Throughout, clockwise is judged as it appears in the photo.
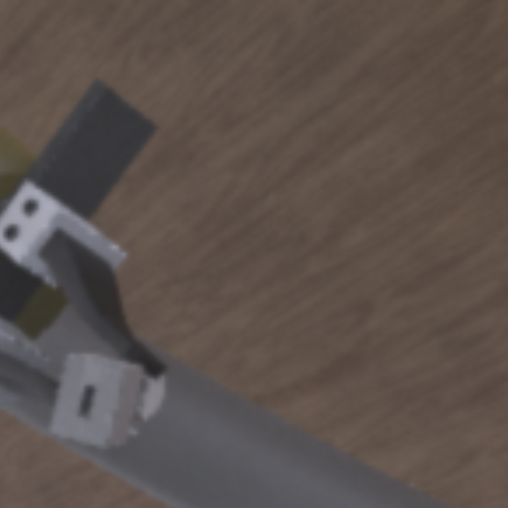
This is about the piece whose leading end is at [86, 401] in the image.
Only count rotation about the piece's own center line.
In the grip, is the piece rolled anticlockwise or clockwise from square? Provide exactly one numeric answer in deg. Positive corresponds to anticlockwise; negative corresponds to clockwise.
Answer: +24
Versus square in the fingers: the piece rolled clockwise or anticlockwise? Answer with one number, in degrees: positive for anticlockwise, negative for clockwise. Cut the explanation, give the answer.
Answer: +24
